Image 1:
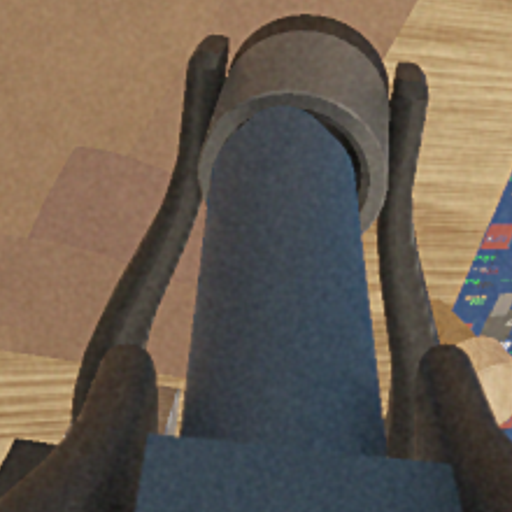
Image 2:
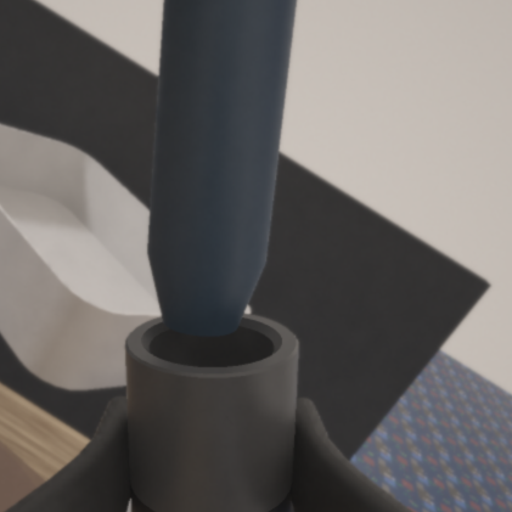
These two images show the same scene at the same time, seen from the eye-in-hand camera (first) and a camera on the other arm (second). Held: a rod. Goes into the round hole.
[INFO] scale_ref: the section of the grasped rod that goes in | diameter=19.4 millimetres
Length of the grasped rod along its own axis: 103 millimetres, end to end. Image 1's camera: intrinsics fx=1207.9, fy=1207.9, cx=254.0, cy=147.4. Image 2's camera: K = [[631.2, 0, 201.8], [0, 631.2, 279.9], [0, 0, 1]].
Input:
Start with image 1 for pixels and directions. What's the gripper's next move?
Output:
Tilt the rod's back end 5° left, pivoting on its tip. Move the rod 2.2 mm right and 5.1 mm farther from the camera. Then guide it straight in.
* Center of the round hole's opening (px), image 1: (291, 178)
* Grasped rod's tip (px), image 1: (282, 146)
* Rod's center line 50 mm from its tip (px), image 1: (282, 349)
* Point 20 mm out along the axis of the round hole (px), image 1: (279, 248)
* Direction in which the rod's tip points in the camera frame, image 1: [0.02, -0.43, 0.90]
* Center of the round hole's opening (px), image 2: (211, 338)
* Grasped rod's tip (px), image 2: (200, 322)
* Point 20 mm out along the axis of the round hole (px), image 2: (212, 214)
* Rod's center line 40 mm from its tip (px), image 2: (223, 72)
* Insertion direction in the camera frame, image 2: [0.00, 0.96, 0.29]
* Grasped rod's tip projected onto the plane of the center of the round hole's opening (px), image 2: (200, 326)
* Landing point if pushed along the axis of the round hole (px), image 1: (283, 144)
